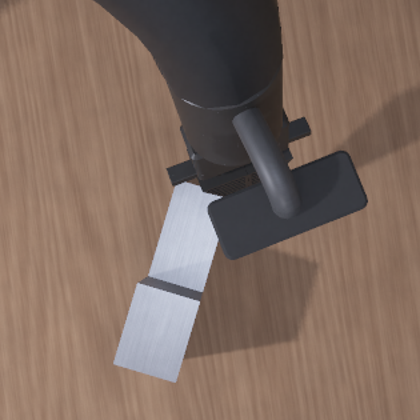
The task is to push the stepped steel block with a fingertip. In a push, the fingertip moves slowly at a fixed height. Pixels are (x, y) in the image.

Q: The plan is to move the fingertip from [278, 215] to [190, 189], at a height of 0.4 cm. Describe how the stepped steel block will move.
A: It slides, and turns counterclockwise by about 20° (seen from above).

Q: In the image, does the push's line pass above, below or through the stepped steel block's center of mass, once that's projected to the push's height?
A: Above it

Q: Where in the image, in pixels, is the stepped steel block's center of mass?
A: [167, 307]

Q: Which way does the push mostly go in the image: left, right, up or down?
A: left
